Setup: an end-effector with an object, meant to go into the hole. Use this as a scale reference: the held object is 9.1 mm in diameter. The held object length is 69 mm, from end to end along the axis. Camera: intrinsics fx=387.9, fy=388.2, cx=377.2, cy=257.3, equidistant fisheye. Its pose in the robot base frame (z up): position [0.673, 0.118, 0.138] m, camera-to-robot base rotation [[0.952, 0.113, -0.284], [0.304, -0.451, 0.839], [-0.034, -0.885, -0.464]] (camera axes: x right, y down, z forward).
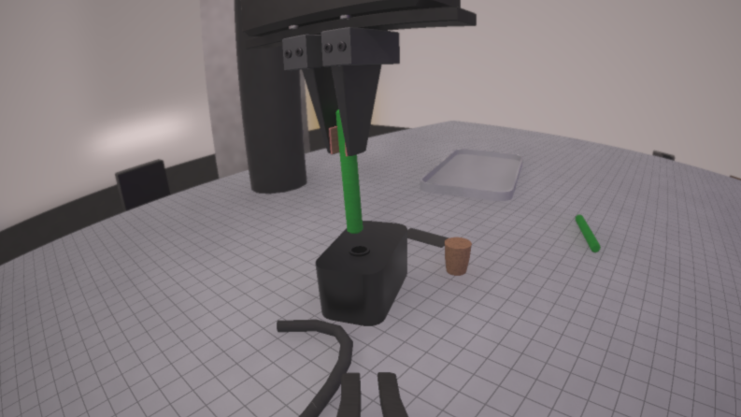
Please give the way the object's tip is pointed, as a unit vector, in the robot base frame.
[0.03, 0.00, -1.00]
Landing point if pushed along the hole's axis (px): (356, 252)
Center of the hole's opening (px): (359, 249)
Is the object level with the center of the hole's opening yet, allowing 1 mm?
No
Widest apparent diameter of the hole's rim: 16 px
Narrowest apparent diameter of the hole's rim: 7 px
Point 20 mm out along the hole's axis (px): (357, 218)
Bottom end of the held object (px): (355, 231)
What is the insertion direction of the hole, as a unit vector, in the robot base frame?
[0.00, 0.00, -1.00]
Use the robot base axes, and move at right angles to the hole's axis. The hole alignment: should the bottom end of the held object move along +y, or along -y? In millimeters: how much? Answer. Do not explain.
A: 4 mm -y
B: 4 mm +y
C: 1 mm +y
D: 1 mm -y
B
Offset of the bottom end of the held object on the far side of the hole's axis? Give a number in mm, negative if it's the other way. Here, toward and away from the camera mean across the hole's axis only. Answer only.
-3
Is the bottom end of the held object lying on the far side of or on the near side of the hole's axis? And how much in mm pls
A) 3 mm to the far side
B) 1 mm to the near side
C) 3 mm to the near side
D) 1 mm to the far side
C
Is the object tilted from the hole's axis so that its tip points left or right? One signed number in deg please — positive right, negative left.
2
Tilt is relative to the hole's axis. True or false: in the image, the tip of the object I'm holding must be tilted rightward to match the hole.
False
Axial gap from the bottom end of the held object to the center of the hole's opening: 13 mm
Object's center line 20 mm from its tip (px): (352, 198)
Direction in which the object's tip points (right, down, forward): [0.06, 0.89, 0.46]
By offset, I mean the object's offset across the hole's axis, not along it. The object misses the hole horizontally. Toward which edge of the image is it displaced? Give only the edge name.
left
